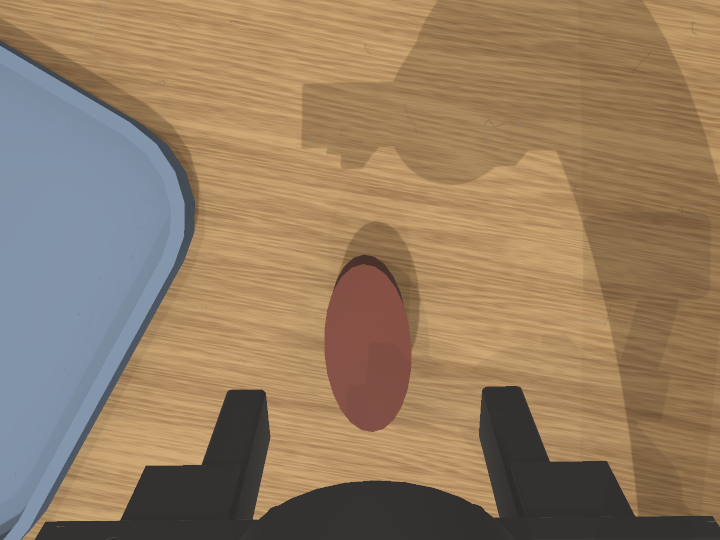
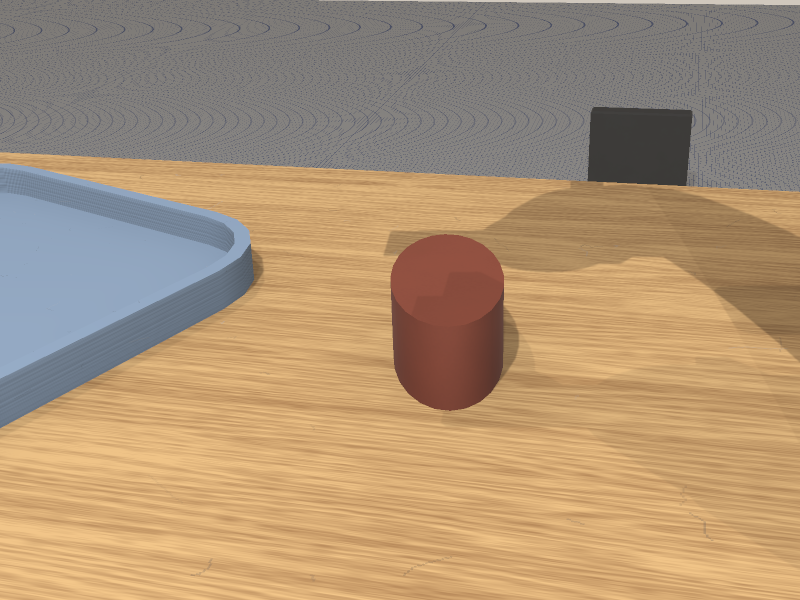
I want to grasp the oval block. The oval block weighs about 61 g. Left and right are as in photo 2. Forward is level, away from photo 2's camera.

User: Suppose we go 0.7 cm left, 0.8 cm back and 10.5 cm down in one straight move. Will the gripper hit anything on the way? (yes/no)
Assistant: no
